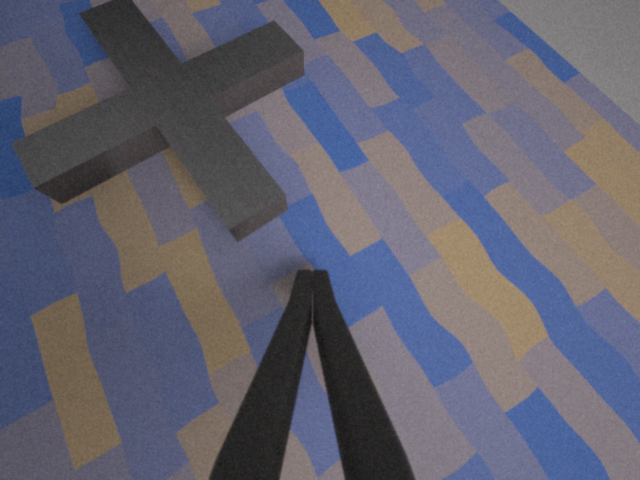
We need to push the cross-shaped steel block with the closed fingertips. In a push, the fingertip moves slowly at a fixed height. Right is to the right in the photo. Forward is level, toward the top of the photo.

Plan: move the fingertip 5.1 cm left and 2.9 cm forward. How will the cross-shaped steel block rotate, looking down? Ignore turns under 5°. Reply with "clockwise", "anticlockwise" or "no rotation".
clockwise
